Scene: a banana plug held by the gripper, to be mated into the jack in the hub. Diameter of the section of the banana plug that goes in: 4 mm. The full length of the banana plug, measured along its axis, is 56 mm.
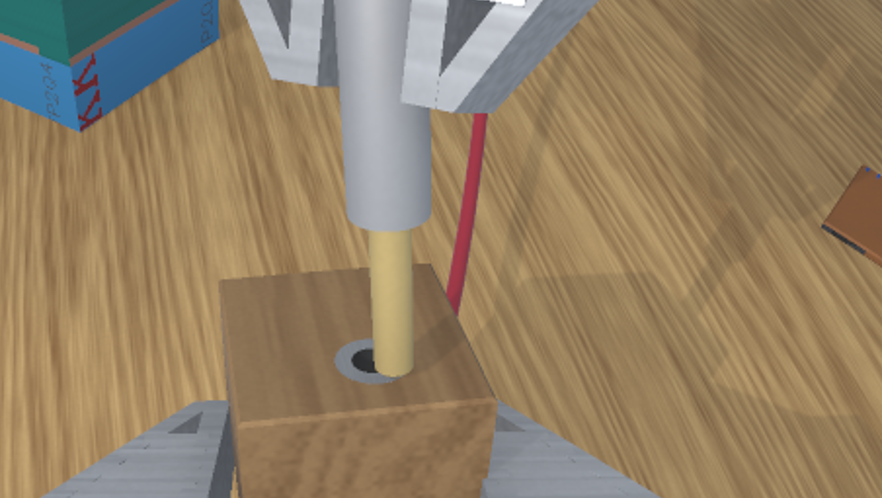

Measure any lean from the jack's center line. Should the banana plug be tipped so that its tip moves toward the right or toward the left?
Its tip should move toward the left.

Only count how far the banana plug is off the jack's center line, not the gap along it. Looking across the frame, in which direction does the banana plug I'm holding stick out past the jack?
To the right.

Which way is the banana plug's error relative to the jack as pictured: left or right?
Right

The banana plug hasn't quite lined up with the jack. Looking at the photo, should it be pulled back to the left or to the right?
It should be pulled back to the left.

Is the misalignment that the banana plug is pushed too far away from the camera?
No
